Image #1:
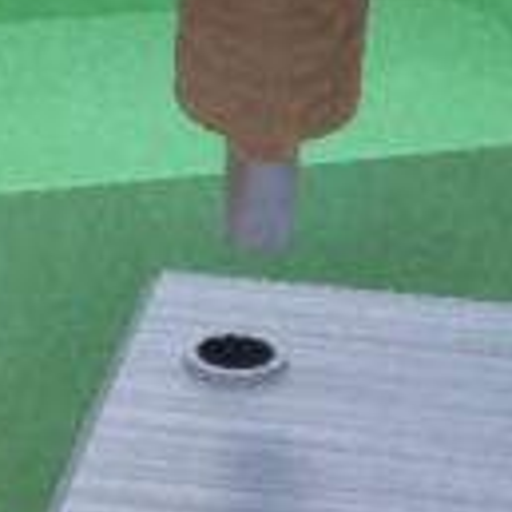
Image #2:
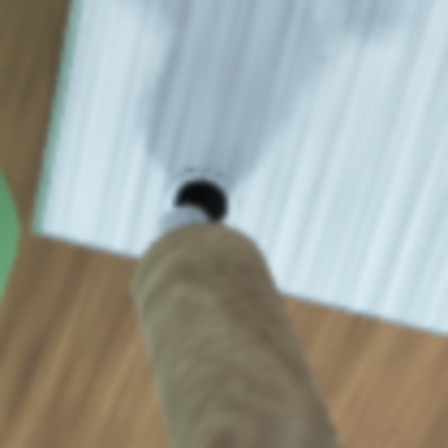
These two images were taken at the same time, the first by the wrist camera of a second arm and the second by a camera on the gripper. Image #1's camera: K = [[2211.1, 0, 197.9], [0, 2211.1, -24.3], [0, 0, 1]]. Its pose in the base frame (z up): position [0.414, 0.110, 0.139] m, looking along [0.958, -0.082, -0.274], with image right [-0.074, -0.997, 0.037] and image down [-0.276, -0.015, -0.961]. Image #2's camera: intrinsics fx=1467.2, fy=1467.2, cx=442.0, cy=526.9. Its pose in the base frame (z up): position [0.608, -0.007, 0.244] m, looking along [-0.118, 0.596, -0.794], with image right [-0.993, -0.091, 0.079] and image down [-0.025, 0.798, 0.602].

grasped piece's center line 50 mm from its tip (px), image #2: [248, 426]
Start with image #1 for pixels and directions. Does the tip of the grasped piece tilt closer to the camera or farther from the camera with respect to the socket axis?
farther
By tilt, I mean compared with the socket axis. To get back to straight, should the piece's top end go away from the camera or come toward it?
Away
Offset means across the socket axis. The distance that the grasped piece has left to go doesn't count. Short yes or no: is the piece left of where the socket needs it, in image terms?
No
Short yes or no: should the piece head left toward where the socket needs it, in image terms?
Yes
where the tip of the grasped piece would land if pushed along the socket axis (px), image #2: [189, 192]
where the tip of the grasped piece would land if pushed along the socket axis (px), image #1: [251, 344]
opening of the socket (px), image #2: [201, 204]
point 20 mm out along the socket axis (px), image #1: [243, 167]
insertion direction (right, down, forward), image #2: [-0.08, -0.60, 0.79]
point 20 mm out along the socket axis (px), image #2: [193, 267]
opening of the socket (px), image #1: [235, 351]
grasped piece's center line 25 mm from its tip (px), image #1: [271, 16]
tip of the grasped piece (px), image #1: [257, 233]
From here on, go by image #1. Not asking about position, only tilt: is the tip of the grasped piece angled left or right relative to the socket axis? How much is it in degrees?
left, 0.9 degrees
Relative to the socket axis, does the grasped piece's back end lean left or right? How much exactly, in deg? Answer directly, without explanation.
right, 0.9 degrees
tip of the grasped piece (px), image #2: [184, 229]
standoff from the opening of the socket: 12 mm
